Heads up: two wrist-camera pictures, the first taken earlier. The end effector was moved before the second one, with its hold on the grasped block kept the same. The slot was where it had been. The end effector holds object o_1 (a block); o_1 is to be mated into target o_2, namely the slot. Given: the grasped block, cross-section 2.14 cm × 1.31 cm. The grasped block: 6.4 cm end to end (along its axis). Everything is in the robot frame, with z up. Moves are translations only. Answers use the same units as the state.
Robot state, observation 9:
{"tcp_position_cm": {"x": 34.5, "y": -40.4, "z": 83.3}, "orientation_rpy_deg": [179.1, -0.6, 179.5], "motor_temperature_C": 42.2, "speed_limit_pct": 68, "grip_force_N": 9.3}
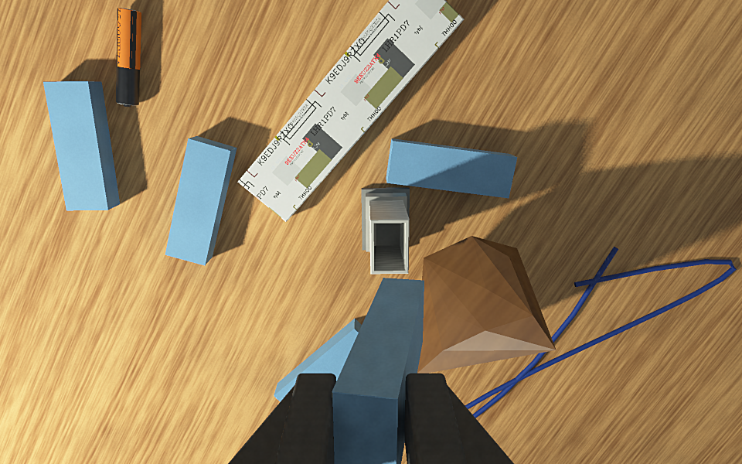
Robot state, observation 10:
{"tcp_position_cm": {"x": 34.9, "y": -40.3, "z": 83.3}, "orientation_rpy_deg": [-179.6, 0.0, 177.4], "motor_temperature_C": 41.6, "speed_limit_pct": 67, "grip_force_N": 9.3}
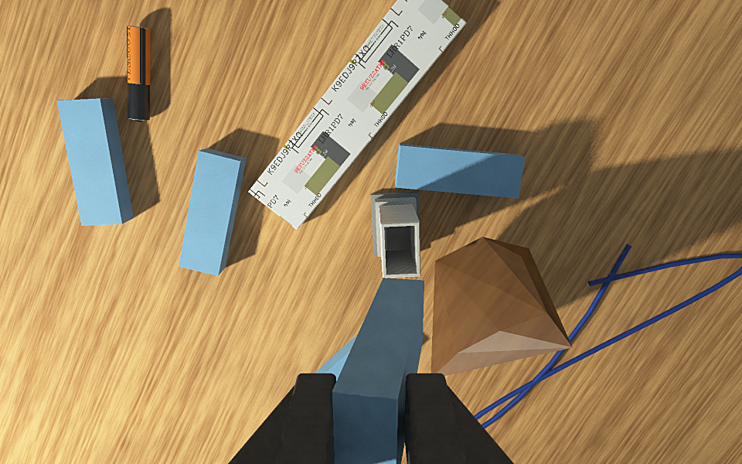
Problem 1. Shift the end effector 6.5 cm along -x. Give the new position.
{"x": 28.4, "y": -40.3, "z": 83.3}
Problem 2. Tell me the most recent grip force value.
9.3 N
